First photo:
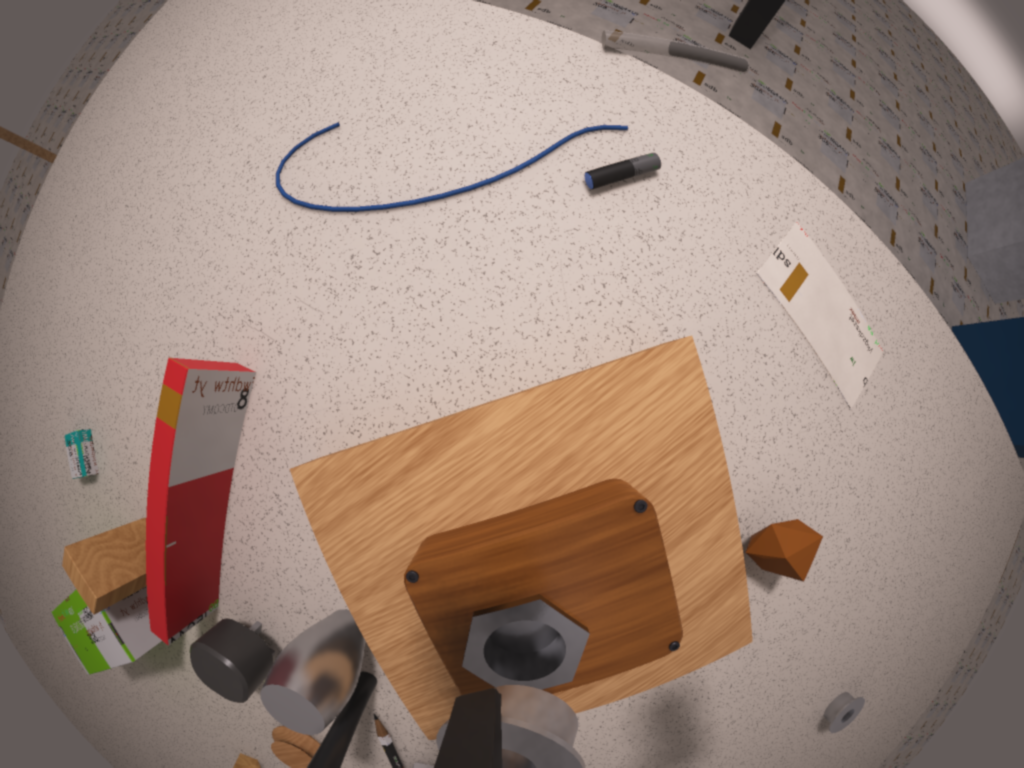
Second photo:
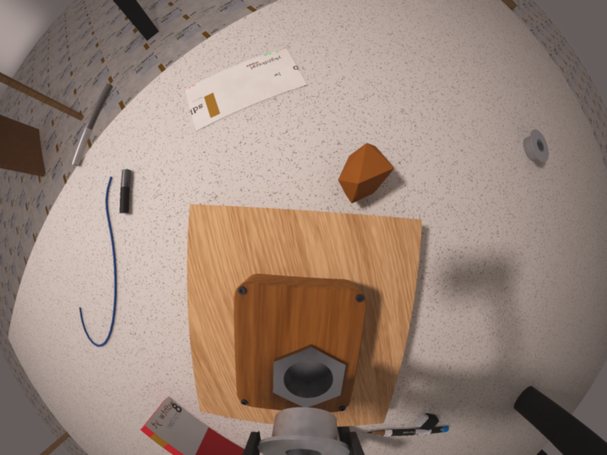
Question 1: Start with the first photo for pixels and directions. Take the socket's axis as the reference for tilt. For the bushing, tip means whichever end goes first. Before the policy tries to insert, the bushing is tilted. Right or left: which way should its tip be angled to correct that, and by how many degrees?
Left, 18 degrees
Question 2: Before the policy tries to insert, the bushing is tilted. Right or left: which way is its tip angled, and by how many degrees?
Right, 18 degrees
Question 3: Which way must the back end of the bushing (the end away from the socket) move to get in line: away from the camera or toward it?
Toward it
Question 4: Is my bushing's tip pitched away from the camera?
No.
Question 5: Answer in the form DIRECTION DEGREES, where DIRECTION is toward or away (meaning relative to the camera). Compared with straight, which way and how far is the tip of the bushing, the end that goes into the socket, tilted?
toward 3
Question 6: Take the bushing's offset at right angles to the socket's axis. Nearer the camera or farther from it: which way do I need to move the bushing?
Farther from it.
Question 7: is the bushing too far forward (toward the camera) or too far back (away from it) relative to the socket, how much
too far forward, 2.1 mm
